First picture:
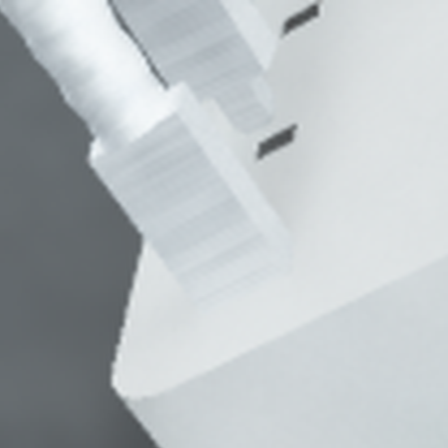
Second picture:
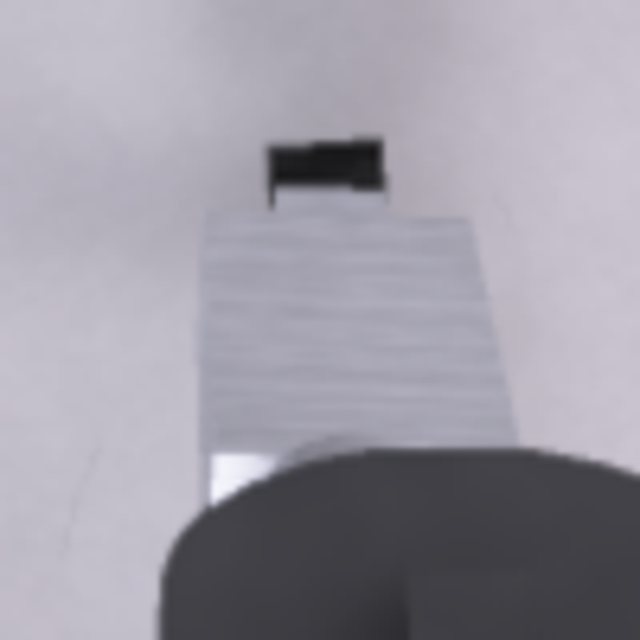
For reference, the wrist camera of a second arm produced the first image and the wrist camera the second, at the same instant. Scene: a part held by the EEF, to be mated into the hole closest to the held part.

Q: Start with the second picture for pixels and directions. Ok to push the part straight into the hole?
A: Not yet. Twist the part 7 degrees counterclockwise, as seen from its rear end. Then slide it straight in.
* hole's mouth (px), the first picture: (276, 141)
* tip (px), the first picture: (261, 123)
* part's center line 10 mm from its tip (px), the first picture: (208, 41)
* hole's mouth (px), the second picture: (326, 183)
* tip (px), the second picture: (325, 214)
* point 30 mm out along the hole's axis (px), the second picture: (352, 569)
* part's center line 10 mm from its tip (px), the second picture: (339, 329)
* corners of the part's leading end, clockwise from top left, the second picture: (288, 187), (364, 190), (361, 241), (285, 238)
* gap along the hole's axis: 2.6 mm
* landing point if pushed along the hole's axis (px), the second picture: (323, 187)
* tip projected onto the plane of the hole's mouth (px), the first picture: (274, 143)
